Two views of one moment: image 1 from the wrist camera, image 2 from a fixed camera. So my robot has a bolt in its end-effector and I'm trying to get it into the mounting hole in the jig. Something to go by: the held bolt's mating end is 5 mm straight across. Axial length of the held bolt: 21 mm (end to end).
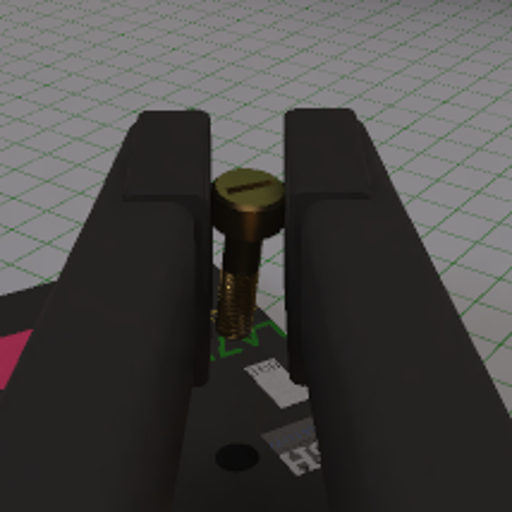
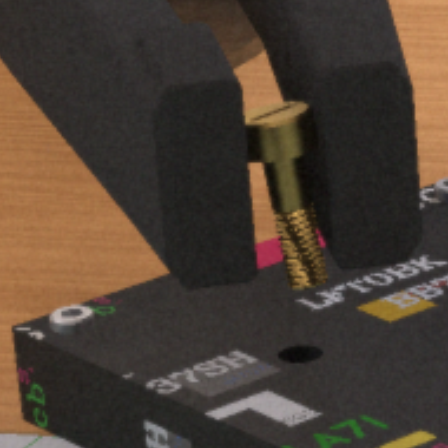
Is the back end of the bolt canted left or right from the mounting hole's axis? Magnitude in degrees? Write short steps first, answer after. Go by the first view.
Tip at (233, 328)
20 mm back along its center line: (249, 195)
If it were straight, that would be at (231, 186)
The difference has a component of 17.3 px right
At about 8.07 px/mm, that's 17.3 / 8.07 = 2.1 mm
Its back end leans asin(2.1 / 20) = 6° that way, so its tip points left
Answer: 6° right
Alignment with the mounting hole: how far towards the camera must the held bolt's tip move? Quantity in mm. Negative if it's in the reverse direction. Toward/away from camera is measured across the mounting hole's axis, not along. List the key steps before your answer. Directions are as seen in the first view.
The first view: tip at (233, 328), mounting hole at (237, 457)
The second view: tip at (308, 282), mounting hole at (300, 354)
Let g be the gap along the axis, d the offset away from the first view's camera, and s the offset to the right in the first view
s ≈ -0.3 mm
In the first view it looks 15.4 mm out along the axis: 0.8 g + 0.6 d = 15.4
In the second view it looks 8.5 mm out along the axis: 0.92 g - 0.38 d - 0.06 s = 8.5
Solving: g = 12.8 mm, d = 8.6 mm
Answer: 8.6
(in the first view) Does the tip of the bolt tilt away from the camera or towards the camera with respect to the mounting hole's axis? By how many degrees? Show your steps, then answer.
Tip at (233, 328)
20 mm back along its center line: (249, 195)
If it were straight, that would be at (231, 186)
The difference has a component of 7.6 px towards the camera
At about 3.67 px/mm, that's 7.6 / 3.67 = 2.1 mm
Its back end leans asin(2.1 / 20) = 6° that way, so its tip points away from the camera
Answer: 6° away
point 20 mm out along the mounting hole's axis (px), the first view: (235, 315)
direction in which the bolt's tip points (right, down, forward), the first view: [-0.11, 0.92, 0.37]
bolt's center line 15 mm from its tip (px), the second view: (283, 163)
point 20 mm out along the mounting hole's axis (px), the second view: (287, 202)
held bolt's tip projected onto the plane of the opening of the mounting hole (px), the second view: (316, 380)
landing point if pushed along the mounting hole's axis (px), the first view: (234, 414)
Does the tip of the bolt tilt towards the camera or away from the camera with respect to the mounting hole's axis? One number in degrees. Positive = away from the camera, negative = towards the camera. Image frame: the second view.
-5
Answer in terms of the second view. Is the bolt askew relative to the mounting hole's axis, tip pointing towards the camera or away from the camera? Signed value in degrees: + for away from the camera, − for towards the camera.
-5
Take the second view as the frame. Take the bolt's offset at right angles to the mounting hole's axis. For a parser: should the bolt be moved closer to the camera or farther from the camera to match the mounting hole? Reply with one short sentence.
It should be moved farther from the camera.
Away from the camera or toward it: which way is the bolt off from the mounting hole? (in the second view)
toward
